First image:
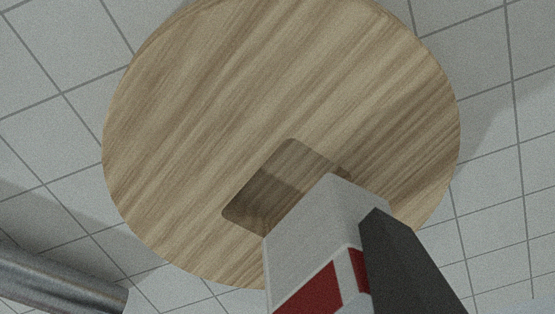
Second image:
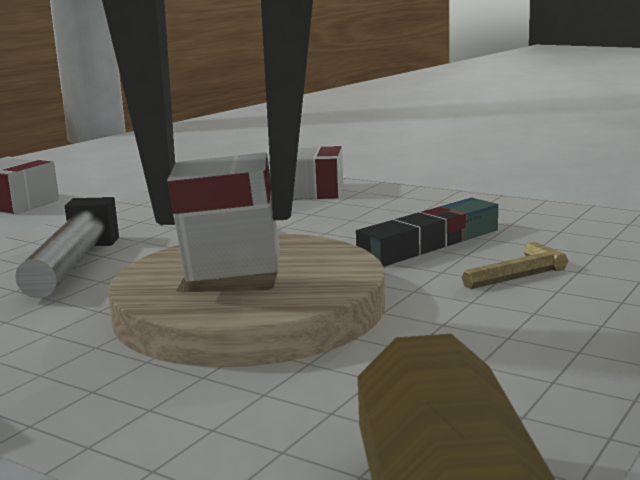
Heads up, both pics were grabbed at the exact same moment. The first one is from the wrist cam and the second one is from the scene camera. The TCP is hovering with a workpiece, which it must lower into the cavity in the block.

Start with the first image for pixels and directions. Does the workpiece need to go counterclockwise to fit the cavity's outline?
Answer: No
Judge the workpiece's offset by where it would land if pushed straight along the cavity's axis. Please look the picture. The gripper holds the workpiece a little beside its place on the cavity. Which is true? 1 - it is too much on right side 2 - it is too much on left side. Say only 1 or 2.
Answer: 1
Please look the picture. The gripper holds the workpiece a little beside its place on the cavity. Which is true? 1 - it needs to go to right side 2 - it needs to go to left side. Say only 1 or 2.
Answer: 2
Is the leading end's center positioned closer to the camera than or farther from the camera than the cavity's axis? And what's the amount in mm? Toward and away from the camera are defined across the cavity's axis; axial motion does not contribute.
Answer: Farther, 5 mm
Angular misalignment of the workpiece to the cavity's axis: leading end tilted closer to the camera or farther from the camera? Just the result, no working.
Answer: Closer
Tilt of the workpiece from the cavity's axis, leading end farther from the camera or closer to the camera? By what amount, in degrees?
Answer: Closer, 5 degrees
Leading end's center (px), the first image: [322, 222]
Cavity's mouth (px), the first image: [285, 196]
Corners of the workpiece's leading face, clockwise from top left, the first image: [327, 170], [389, 201], [318, 265], [259, 242]
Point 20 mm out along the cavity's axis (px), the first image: [291, 241]
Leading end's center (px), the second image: [233, 264]
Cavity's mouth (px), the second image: [228, 279]
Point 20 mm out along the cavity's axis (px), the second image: [224, 229]
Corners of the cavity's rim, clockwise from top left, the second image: [188, 268], [279, 266], [272, 290], [175, 292]
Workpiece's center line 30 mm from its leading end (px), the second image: [222, 188]
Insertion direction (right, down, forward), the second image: [0.04, 0.95, 0.30]
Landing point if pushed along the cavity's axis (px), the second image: [235, 288]
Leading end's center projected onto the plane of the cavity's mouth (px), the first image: [318, 202]
